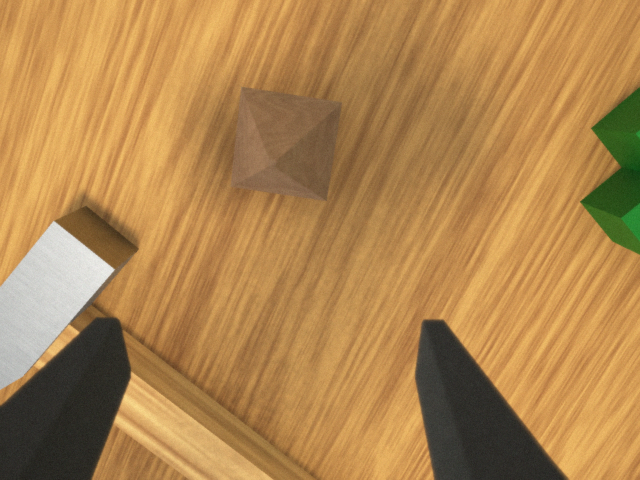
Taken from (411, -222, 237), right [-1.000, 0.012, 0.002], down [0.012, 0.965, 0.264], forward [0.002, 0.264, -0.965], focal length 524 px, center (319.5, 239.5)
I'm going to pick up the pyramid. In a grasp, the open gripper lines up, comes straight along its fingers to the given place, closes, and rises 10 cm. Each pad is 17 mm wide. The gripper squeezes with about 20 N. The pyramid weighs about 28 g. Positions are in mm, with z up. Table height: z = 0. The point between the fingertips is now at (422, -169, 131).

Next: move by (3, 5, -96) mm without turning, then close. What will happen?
The fingers miss it, and close on air.
